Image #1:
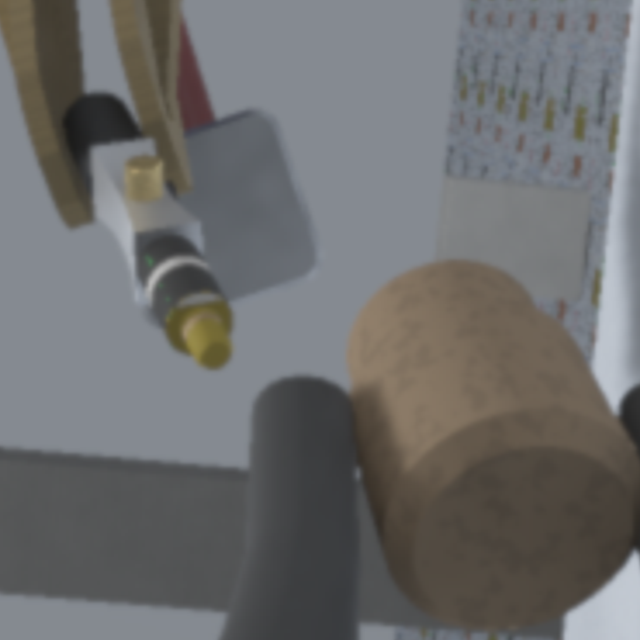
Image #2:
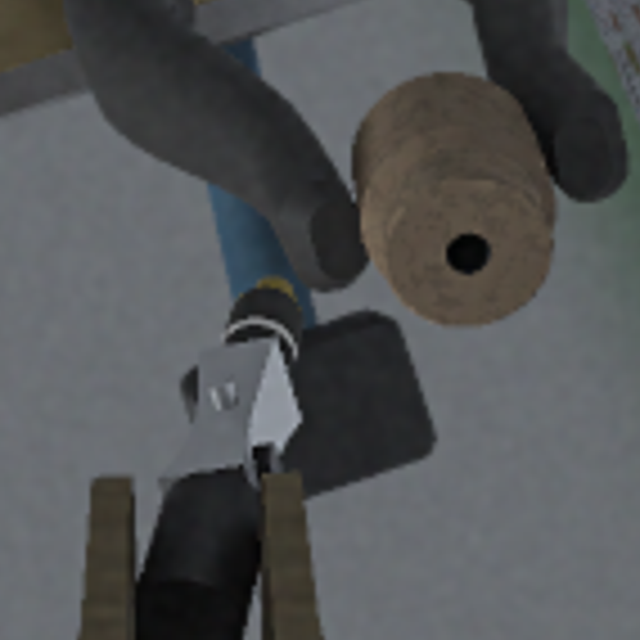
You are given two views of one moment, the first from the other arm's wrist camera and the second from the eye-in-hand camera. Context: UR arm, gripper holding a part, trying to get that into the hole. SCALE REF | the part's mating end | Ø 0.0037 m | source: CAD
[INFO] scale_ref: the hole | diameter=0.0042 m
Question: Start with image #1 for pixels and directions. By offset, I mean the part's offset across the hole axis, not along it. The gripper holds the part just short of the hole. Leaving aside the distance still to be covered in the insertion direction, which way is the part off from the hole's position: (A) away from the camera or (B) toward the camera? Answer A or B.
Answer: A

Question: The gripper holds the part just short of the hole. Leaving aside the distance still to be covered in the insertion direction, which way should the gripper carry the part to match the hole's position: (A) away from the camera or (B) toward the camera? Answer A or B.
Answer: B

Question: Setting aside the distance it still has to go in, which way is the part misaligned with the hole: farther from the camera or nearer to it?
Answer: Farther

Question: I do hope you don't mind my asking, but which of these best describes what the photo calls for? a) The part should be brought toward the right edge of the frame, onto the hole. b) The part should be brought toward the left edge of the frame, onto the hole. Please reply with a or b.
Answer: a

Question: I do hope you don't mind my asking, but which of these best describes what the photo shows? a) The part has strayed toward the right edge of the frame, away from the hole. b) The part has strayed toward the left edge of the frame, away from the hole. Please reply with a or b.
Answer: b

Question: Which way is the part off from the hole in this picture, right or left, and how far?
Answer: Left, 19.0 mm

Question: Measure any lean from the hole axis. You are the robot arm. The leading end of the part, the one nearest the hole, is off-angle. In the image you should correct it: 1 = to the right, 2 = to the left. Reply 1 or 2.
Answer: 2
